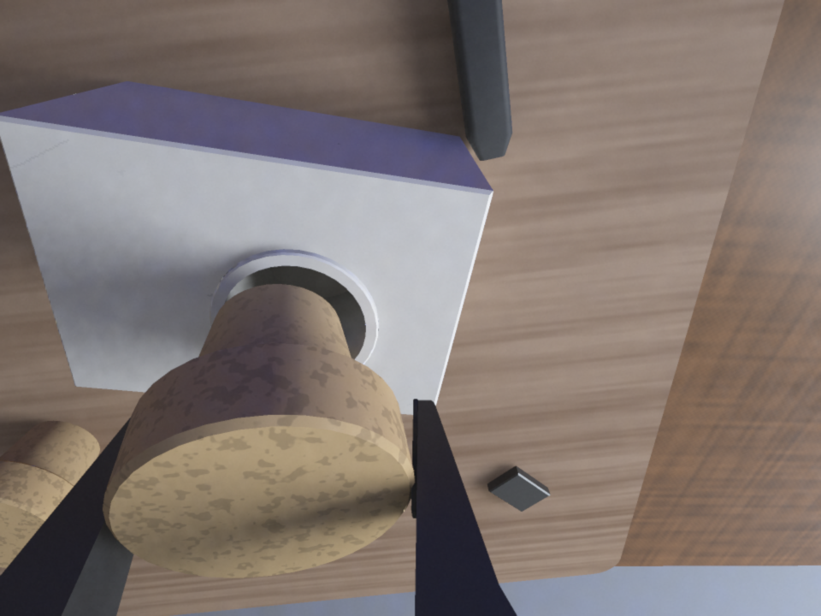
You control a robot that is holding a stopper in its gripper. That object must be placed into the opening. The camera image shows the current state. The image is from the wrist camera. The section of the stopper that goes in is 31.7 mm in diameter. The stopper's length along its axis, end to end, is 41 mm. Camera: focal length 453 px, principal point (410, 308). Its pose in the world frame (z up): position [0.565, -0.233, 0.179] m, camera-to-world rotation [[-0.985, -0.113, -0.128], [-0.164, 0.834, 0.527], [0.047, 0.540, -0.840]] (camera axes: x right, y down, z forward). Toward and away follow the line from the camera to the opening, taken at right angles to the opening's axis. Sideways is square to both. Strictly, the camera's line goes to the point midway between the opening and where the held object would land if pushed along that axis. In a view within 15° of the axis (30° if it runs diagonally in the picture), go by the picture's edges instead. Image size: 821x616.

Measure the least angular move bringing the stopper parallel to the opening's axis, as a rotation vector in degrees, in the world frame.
[5, 9, 0]
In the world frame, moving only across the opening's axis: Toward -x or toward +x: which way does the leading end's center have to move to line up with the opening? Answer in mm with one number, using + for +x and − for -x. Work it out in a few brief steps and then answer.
Move to the right ≈ 3.0 mm, along [-0.98, 0.21, 0.00]
Move further from the camera ≈ 0.2 mm, along [0.21, 0.98, 0.00]
x: 3.0 × -0.98 + 0.2 × 0.21 = -2.9 mm
=> -2.9
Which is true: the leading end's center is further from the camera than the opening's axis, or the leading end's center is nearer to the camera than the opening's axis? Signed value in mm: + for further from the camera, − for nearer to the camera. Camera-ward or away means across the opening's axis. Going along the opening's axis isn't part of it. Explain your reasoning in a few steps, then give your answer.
Leading end at (279, 334), opening at (295, 328)
Gap along the axis ≈ 3.9 mm
Pushed straight in, it lands at (282, 324)
Its miss has a component of 0.8 px nearer to the camera
Scale that way ≈ 3.55 px/mm
Offset = 0.8 / 3.55 = 0.2 mm
=> -0.2
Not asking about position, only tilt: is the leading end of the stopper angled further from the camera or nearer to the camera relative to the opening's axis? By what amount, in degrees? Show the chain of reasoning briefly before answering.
If it were straight, the stopper would be seen about 38° from end-on
It's seen about 42° from end-on
Its tail end leans 42 - 38 = 4° further from the camera, so its leading end points nearer to the camera
=> 4° nearer
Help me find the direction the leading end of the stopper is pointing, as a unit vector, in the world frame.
[0.16, -0.09, -0.98]
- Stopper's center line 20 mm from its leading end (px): (276, 405)
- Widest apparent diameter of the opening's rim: 145 px
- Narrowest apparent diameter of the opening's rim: 114 px
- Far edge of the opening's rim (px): (279, 378)
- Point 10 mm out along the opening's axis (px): (287, 356)
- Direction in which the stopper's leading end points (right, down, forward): [-0.19, -0.62, 0.76]
